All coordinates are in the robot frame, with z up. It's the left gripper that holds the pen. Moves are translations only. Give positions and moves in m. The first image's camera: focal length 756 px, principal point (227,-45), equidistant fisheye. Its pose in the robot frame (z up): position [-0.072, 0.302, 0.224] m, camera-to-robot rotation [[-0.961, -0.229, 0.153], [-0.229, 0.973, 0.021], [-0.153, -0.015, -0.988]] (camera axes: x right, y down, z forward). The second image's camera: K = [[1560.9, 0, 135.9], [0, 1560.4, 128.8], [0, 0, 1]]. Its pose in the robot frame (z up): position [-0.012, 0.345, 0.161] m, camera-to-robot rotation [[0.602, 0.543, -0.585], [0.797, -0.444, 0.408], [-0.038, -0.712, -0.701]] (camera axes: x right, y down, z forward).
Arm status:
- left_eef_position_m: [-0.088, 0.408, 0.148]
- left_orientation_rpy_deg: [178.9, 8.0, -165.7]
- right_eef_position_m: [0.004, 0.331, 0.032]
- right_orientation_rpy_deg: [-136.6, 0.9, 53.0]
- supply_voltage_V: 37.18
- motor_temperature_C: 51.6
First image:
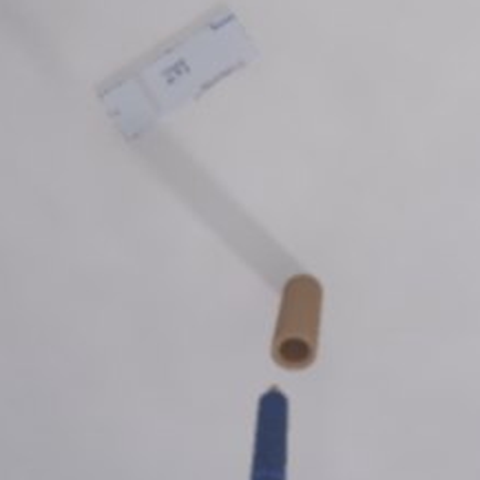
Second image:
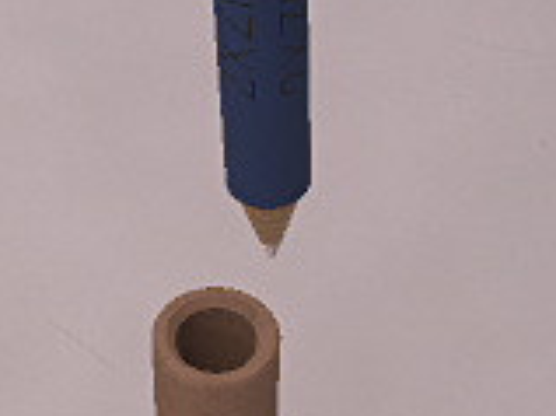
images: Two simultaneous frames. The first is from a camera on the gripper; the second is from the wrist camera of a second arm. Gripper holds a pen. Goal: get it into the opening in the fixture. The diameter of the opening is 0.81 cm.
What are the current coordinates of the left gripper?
[-0.088, 0.408, 0.148]
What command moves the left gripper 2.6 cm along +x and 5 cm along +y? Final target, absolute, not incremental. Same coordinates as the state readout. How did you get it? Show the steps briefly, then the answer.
Now at [-0.088, 0.408, 0.148]
Move by [0.026, 0.050, 0.000]
x: -0.088 + 0.026 = -0.062
y: 0.408 + 0.050 = 0.458
z: 0.148 + 0.000 = 0.148
=> [-0.062, 0.458, 0.148]
